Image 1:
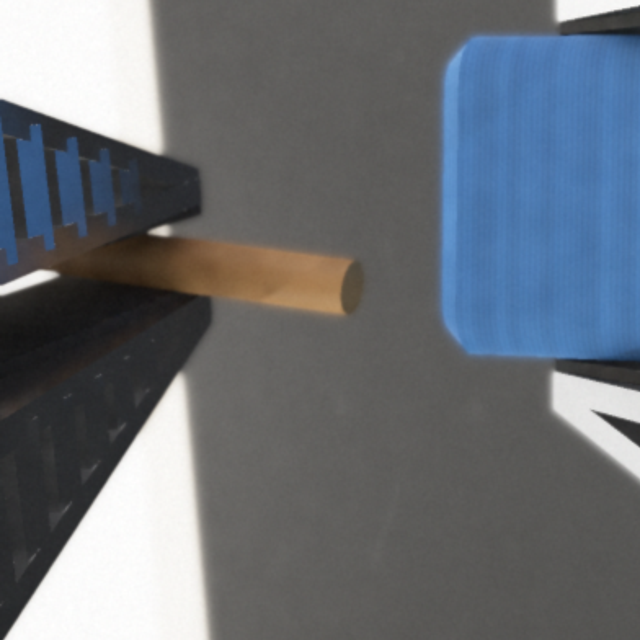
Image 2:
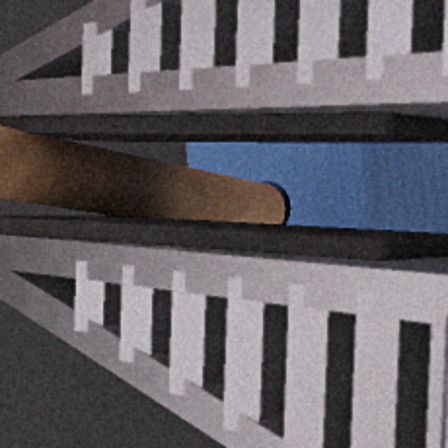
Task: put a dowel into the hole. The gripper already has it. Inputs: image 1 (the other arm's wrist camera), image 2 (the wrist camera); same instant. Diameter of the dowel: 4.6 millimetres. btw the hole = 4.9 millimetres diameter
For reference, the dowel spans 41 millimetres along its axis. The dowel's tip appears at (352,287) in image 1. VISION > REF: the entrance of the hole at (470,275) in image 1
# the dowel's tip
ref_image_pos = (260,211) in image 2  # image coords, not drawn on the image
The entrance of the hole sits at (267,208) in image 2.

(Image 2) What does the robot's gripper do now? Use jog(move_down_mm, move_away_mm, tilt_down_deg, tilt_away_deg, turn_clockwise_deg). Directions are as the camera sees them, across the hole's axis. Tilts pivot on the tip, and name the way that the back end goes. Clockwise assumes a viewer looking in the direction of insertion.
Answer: jog(-0.3, 4.9, 6, 0, 0)
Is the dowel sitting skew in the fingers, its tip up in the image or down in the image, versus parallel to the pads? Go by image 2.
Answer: down
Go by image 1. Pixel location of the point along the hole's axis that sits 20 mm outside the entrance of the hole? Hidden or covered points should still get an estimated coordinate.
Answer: (256,269)
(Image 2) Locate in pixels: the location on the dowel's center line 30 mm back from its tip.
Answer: (12,164)
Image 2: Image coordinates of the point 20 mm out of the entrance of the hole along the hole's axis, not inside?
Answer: (128,207)
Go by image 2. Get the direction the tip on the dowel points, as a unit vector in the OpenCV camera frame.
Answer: [0.66, 0.09, 0.74]
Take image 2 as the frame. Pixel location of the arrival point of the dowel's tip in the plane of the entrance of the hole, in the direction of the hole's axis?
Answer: (314,211)
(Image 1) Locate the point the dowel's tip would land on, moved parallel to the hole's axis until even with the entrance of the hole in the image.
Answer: (451,290)
